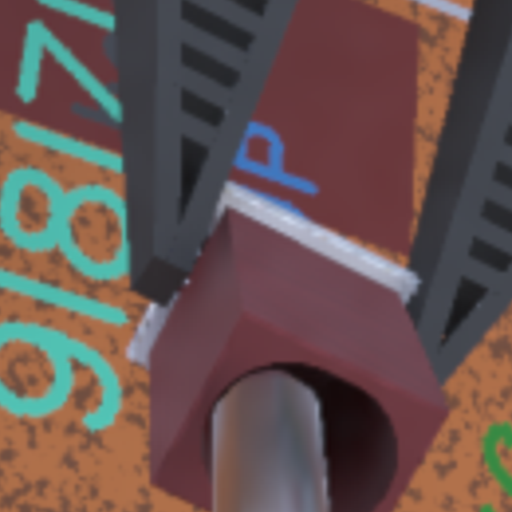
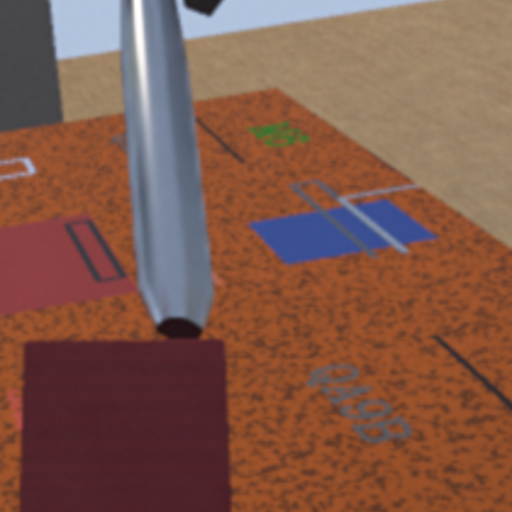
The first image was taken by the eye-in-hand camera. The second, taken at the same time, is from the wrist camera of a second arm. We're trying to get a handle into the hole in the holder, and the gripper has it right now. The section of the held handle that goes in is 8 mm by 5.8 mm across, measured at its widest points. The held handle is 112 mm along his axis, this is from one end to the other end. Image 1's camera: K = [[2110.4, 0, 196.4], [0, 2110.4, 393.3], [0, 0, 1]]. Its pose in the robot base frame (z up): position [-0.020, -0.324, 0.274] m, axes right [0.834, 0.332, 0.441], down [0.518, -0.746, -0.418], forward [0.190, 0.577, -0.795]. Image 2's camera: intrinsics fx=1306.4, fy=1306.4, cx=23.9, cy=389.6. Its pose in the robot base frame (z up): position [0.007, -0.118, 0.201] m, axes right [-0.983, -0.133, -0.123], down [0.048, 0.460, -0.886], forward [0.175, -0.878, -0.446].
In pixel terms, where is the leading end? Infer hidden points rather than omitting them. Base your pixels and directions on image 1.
[264, 392]
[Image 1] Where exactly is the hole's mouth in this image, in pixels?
[299, 450]
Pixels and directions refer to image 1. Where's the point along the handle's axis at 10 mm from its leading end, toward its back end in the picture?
[267, 457]
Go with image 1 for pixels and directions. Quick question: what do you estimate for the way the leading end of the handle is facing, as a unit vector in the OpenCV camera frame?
[0.01, -0.46, 0.89]
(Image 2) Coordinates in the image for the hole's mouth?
[124, 373]
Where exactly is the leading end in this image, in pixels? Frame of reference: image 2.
[179, 329]
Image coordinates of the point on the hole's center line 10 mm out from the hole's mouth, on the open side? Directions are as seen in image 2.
[123, 281]
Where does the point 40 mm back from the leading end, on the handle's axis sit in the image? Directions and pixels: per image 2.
[151, 33]
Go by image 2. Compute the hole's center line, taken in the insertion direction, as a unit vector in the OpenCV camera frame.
[-0.02, 0.92, -0.39]
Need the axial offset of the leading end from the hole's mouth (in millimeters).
2.8 mm
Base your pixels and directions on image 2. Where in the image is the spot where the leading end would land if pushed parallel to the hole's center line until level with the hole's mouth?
[180, 357]
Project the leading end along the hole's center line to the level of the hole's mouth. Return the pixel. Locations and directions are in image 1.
[262, 381]
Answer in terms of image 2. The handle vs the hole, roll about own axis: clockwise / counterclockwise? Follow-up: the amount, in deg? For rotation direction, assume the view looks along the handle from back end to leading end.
counterclockwise, 44 degrees
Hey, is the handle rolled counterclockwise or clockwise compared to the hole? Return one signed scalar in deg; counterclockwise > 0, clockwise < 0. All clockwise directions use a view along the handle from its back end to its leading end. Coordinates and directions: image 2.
44
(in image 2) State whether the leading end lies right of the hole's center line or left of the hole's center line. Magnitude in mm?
right, 5.3 mm
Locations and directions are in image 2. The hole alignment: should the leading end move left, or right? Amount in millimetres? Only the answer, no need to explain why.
left, 5.3 mm
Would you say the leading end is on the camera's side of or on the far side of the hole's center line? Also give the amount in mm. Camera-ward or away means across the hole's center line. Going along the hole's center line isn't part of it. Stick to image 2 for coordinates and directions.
camera's side, 3.6 mm
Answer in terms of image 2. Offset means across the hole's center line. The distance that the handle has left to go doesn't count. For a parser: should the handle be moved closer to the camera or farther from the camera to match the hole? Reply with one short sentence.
It should be moved farther from the camera.
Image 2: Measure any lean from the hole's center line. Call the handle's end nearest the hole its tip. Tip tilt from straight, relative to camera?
9° toward the camera.
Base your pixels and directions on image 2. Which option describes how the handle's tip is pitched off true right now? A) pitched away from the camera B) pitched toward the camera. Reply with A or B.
B
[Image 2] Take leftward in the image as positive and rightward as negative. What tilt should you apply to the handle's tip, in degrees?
3°
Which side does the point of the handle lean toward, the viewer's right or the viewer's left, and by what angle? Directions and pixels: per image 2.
The viewer's right, 3°
